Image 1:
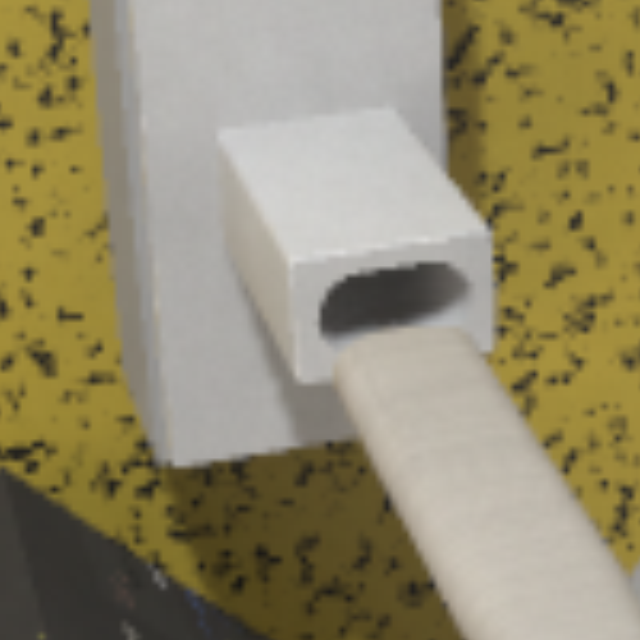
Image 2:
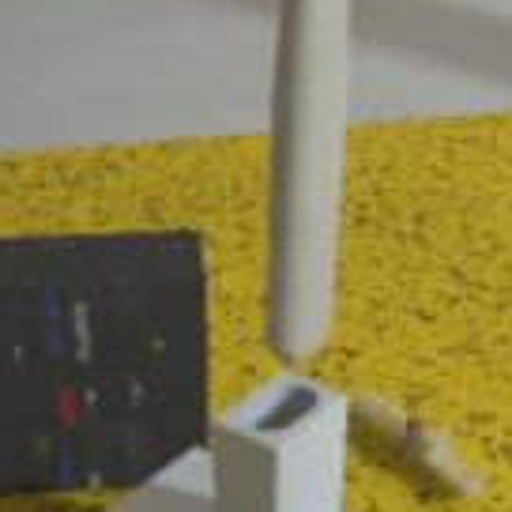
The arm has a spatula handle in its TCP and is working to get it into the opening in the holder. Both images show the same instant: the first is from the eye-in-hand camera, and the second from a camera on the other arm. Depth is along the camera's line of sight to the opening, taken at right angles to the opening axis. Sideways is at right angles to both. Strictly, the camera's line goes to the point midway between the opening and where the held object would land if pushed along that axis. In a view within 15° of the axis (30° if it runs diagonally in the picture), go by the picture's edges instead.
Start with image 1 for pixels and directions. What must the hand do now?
Move the spatula handle 2.4 mm right and 2.5 mm to the far side. Then guide it straight in.
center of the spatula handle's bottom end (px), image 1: (395, 349)
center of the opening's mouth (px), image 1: (395, 308)
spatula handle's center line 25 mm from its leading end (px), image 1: (460, 461)
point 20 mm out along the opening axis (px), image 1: (448, 389)
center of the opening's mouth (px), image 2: (281, 407)
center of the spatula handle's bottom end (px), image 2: (297, 353)
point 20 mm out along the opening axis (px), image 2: (283, 319)
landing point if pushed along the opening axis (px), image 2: (295, 402)
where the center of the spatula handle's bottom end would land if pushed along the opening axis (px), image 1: (367, 304)
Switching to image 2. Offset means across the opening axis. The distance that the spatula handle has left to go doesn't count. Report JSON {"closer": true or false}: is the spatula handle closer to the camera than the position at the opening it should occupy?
{"closer": false}
